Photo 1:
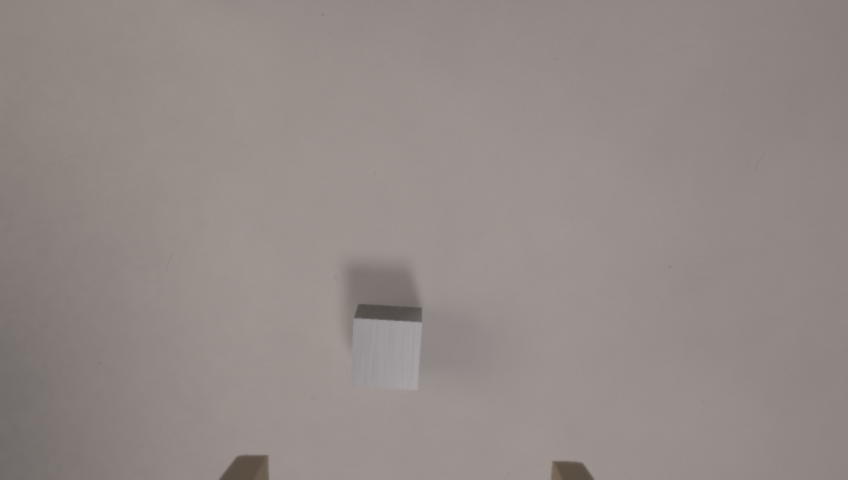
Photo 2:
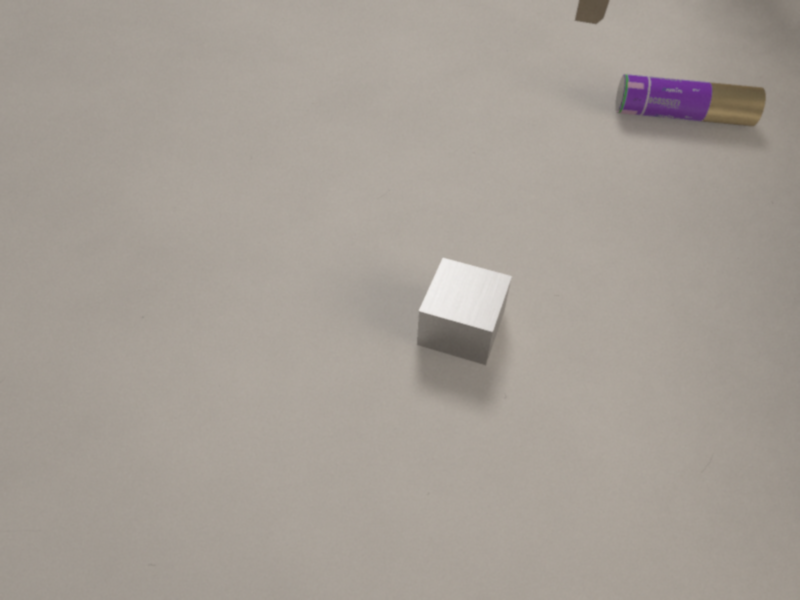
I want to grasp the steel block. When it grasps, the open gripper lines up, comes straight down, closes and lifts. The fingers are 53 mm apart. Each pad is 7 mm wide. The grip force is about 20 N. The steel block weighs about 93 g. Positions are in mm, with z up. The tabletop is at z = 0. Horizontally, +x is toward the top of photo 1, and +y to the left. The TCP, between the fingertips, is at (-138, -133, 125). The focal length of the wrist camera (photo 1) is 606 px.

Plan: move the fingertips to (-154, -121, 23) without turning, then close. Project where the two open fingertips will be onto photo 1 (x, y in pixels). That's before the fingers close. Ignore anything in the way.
(308, 350) and (456, 353)

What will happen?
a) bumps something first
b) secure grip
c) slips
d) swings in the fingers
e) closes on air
e
